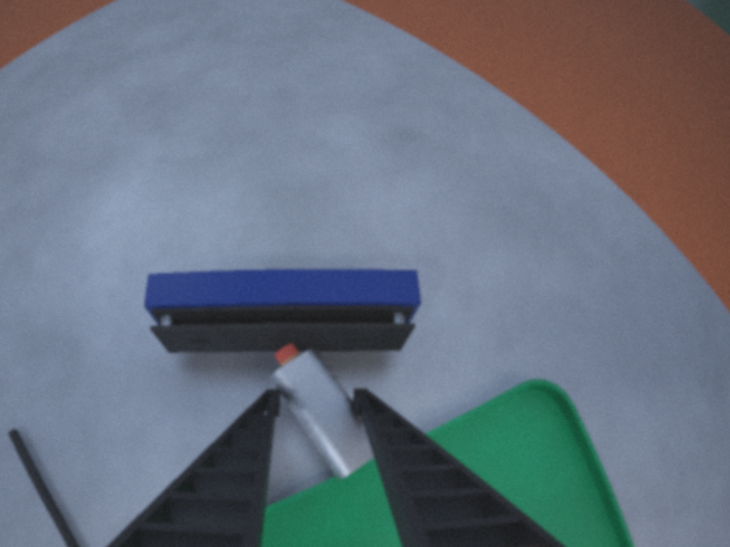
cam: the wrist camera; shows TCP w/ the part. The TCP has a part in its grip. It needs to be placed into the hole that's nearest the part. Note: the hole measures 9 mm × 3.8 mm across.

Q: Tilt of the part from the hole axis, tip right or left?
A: left
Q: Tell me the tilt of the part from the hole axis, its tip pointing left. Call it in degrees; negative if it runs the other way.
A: 33
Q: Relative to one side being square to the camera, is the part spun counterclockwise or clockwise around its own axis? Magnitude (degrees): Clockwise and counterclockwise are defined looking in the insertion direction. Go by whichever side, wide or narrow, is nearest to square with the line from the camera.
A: Can't tell exactly from this view: somewhere between 28° clockwise and 5° counterclockwise. I'd look again from closer, or from another side.
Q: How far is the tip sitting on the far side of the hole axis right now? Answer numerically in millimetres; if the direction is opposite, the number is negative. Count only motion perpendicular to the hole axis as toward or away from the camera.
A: 0
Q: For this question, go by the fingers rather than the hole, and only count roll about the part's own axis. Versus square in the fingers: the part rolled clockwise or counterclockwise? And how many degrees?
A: Unclear from this view: somewhere between 14° clockwise and 19° counterclockwise. I'd look again from closer, or from another side.
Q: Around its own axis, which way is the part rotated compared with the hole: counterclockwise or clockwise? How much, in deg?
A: Can't tell exactly from this view: probably between 5° clockwise and 28° counterclockwise. I'd look again from closer, or from another side.
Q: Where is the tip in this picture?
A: x=283, y=349
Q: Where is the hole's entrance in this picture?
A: x=279, y=340
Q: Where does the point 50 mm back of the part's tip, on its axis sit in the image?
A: x=355, y=454
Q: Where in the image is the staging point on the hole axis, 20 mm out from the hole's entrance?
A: x=278, y=388
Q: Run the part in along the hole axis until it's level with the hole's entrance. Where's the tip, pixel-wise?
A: x=283, y=340
